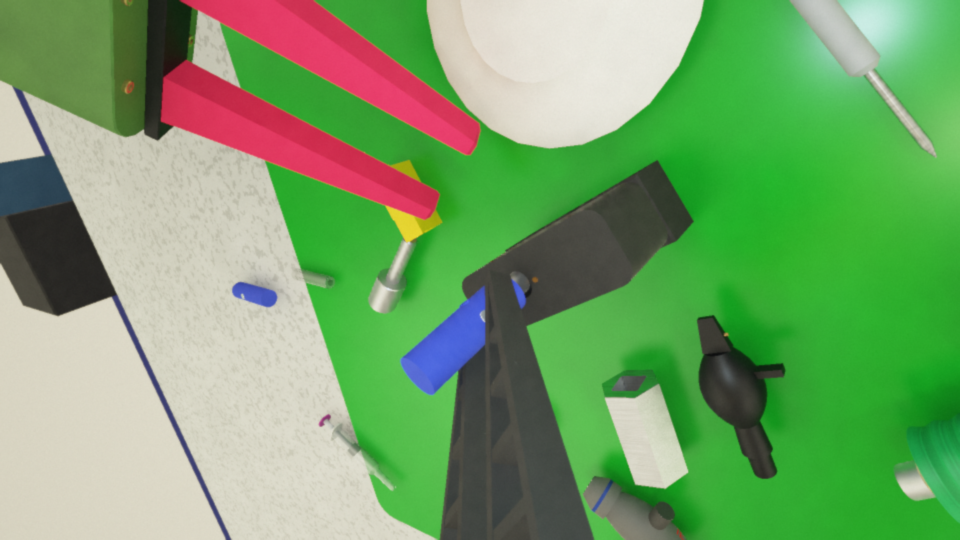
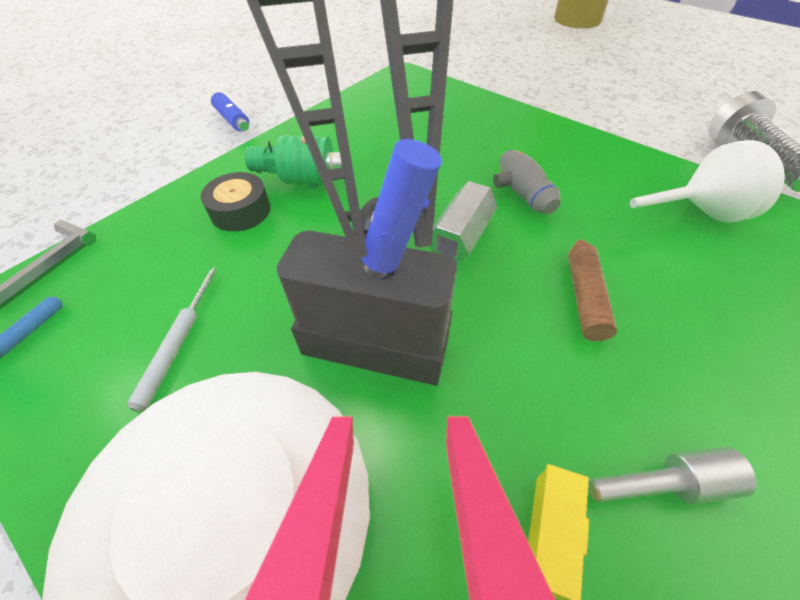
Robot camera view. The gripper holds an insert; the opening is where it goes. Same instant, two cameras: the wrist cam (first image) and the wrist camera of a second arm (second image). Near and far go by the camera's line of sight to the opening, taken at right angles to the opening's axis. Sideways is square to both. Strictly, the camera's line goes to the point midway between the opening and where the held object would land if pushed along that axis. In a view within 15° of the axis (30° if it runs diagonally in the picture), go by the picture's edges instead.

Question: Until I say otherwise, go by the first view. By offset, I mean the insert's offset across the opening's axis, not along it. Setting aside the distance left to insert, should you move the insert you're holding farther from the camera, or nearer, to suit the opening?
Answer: Farther
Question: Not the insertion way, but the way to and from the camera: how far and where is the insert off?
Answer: 3.0 mm too close to the camera
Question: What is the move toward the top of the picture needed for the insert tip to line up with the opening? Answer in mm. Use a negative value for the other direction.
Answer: -1.7
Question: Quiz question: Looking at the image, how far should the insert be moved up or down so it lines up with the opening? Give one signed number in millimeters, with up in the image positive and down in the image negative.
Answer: -1.7 mm
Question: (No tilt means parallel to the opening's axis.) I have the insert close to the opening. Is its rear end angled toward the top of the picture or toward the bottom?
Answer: Bottom
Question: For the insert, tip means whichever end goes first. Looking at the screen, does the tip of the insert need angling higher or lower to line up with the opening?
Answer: Lower
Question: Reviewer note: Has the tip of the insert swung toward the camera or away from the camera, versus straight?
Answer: The tip has swung 17° toward the camera.
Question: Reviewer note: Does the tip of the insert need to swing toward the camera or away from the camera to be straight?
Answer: The tip needs to swing 17° away from the camera.
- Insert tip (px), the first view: (521, 280)
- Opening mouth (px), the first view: (520, 286)
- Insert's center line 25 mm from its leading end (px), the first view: (474, 323)
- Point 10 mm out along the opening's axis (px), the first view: (506, 297)
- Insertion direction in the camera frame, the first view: [0.57, -0.37, 0.73]
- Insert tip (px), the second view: (375, 270)
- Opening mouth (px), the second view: (384, 270)
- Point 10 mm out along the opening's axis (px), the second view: (382, 252)
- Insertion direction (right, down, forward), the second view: [0.01, 0.61, 0.79]
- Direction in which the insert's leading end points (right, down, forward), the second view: [-0.29, 0.62, 0.73]
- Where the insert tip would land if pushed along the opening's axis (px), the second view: (375, 273)
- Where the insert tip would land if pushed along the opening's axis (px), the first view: (522, 278)
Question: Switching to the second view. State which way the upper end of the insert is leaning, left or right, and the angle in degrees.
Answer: Right, 18 degrees
